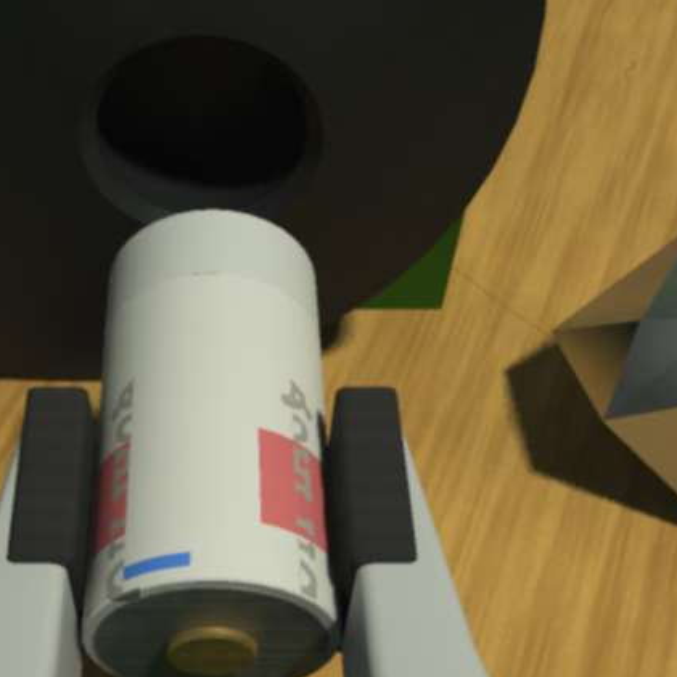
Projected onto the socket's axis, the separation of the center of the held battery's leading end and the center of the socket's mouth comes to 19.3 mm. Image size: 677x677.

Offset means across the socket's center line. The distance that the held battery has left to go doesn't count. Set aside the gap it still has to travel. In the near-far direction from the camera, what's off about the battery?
It's too far from the camera.
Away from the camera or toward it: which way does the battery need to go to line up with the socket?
toward
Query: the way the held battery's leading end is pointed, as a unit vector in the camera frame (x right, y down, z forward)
[0.00, -0.81, 0.59]
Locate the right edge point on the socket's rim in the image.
[307, 144]
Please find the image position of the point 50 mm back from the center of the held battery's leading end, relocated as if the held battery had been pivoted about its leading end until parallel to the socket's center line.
[212, 645]
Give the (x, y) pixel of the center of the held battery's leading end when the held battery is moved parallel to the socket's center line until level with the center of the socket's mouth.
[212, 185]
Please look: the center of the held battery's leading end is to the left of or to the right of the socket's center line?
Right
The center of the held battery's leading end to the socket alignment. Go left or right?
Left
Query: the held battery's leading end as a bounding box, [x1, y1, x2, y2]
[109, 208, 314, 353]
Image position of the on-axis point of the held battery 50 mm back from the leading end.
[211, 645]
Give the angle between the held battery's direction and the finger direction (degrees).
0.1°
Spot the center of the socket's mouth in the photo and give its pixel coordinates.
[201, 144]
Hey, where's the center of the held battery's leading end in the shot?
[212, 286]
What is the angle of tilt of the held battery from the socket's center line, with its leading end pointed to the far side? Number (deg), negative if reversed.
0.0
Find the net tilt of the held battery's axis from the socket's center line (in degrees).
0.1°
